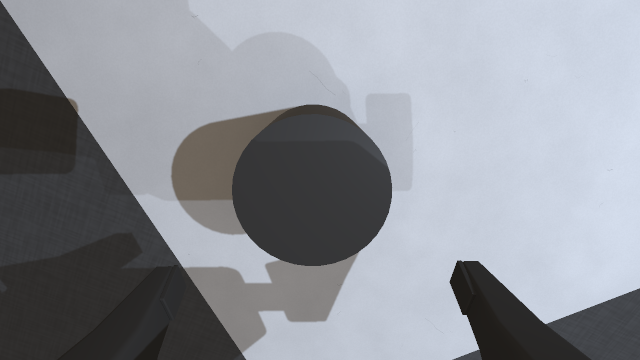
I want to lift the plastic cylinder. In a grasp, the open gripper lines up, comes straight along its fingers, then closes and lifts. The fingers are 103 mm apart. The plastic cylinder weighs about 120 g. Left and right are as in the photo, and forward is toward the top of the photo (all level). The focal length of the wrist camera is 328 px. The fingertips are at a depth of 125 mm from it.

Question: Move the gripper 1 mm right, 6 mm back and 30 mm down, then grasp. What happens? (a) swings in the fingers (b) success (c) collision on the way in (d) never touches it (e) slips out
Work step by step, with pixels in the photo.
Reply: Open fingertips: (211, 249) and (427, 246)
Their height above the table: 22 mm
Way in: clear.
Between the pads: nothing. They close 3 mm to the side of it.
Answer: d
